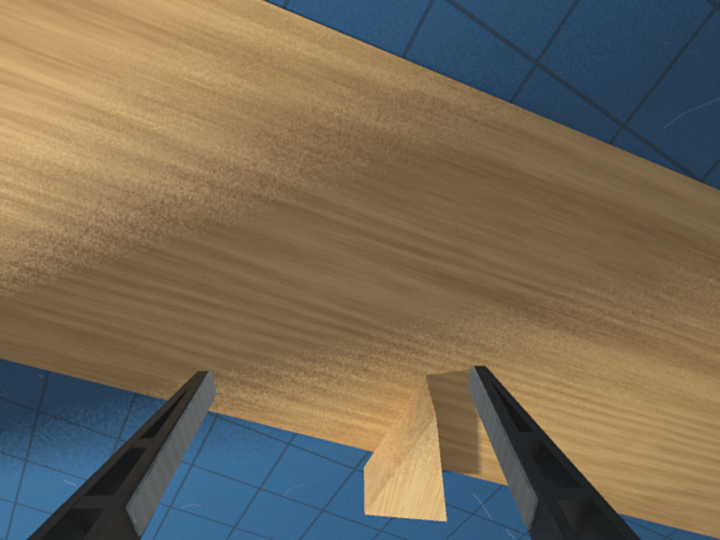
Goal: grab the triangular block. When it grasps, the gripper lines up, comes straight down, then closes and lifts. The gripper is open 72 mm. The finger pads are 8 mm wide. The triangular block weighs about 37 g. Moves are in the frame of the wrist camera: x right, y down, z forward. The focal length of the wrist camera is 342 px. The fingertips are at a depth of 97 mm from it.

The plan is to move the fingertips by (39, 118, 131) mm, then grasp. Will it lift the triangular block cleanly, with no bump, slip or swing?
No.

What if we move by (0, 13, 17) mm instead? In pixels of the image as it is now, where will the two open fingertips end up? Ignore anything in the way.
(236, 405) and (453, 401)

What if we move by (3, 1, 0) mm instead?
(224, 385) and (479, 380)

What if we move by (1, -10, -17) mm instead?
(188, 361) and (497, 355)

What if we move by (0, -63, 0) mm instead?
(214, 159) and (469, 153)

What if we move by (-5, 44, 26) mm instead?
(231, 479) and (431, 475)

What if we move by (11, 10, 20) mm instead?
(272, 393) and (483, 389)
